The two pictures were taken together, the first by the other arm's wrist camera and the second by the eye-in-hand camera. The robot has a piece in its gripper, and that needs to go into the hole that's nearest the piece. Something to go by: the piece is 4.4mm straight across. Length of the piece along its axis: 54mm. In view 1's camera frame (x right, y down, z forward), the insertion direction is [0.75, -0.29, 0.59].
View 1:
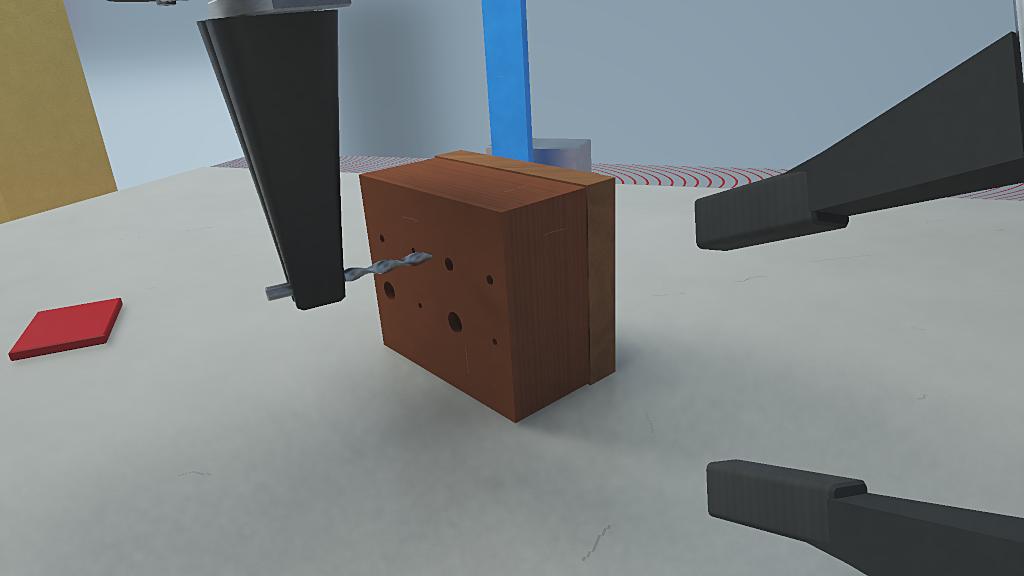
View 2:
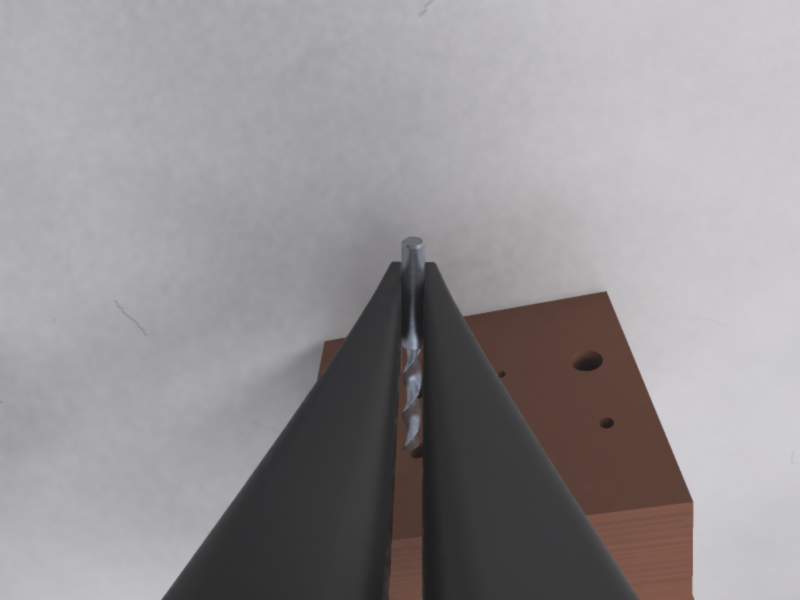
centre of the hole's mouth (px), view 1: [449, 264]
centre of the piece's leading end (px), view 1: [430, 255]
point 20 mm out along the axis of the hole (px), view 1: [400, 280]
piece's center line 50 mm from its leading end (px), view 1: [278, 291]
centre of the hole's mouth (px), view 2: [418, 450]
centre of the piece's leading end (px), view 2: [410, 446]
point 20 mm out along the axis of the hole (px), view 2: [398, 390]
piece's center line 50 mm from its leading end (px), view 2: [413, 258]
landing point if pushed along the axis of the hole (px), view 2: [417, 467]
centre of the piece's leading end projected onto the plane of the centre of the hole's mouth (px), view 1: [447, 250]
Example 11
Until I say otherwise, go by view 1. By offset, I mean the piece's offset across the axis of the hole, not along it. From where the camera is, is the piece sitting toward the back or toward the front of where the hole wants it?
front
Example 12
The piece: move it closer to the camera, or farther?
Farther
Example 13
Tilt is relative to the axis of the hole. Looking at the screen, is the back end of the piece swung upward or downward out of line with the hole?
upward
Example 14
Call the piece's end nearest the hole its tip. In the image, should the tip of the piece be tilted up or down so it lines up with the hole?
up
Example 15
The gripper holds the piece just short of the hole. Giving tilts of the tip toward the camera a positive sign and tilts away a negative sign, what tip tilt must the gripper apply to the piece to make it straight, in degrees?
-13°
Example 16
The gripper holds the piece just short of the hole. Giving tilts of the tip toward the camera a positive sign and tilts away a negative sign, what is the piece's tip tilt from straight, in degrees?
+13°
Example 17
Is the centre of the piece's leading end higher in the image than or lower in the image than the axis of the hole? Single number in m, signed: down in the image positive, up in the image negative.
-0.0048
